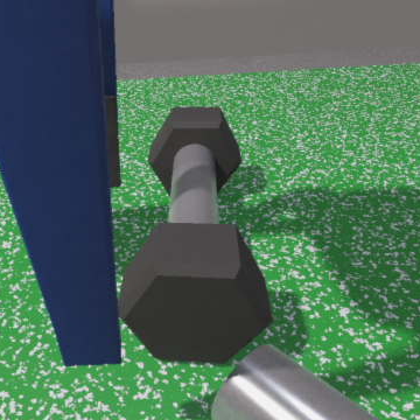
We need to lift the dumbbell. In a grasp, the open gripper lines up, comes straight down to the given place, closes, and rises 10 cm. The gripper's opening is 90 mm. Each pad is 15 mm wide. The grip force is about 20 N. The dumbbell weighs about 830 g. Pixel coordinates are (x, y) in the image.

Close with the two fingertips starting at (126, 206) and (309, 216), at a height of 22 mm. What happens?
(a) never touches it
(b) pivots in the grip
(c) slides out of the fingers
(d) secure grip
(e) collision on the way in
d
